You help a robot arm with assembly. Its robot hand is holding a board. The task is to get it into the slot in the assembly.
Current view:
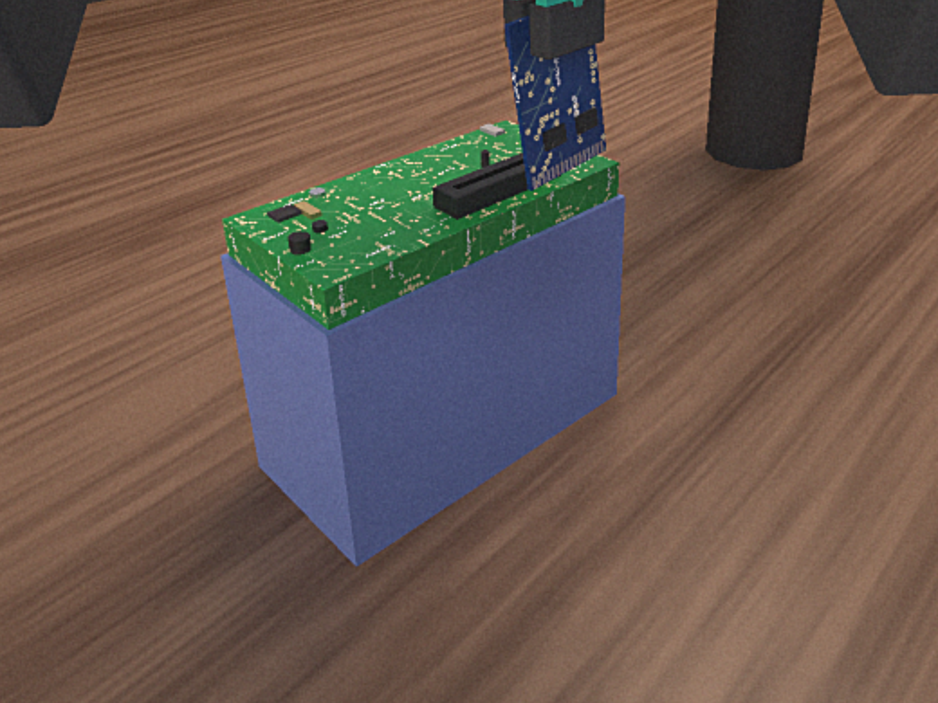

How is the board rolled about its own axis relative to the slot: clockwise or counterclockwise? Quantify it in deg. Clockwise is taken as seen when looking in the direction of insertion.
1° counterclockwise
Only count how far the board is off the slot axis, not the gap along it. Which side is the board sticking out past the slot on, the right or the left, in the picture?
right
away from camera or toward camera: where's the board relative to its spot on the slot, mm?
toward camera, 2.8 mm
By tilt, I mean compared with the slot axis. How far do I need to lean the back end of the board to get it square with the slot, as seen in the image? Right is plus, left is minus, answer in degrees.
7°
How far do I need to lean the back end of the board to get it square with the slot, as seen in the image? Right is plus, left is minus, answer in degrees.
7°
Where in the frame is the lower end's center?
(568, 169)
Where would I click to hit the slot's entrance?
(498, 170)
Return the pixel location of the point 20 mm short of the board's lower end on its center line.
(560, 107)
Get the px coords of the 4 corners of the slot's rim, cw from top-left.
(451, 186), (535, 153), (542, 156), (458, 189)
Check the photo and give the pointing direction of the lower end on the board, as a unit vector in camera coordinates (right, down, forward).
[0.14, 0.89, 0.43]
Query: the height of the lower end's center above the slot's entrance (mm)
1.5
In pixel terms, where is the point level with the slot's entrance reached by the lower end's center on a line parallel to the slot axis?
(568, 174)
